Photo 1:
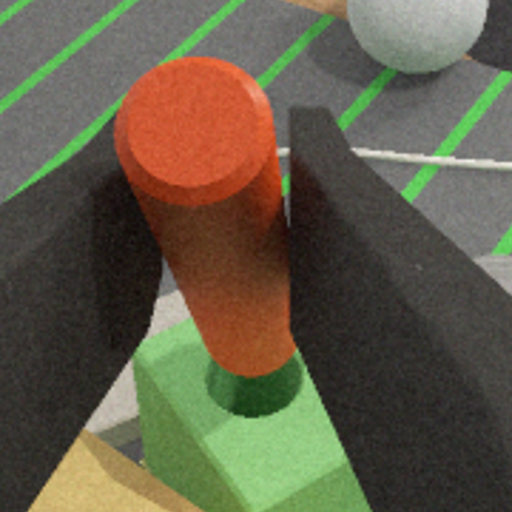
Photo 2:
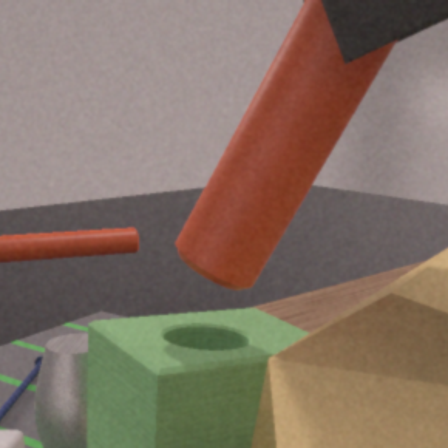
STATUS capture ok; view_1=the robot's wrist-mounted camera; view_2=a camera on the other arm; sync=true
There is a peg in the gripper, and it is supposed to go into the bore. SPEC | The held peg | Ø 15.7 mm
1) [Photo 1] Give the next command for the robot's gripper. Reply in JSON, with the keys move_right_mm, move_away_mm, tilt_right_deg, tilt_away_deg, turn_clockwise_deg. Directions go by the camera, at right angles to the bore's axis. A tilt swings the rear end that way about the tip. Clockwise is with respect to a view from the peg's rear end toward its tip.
{"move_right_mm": -0.1, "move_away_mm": 0.0, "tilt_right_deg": 3, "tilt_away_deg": 25, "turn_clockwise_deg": 0}
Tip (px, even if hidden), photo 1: [252, 328]
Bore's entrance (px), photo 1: [253, 374]
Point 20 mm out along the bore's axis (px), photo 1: [250, 297]
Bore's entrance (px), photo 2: [206, 336]
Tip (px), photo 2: [210, 270]
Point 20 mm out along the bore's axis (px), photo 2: [213, 226]
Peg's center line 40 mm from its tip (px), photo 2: [329, 59]
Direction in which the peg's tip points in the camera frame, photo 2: [-0.50, 0.81, 0.32]
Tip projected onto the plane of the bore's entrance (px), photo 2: [206, 335]
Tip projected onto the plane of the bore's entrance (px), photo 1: [254, 374]
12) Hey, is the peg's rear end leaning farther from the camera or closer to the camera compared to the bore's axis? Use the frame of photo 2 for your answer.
Closer
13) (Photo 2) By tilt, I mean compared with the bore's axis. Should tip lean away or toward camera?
toward
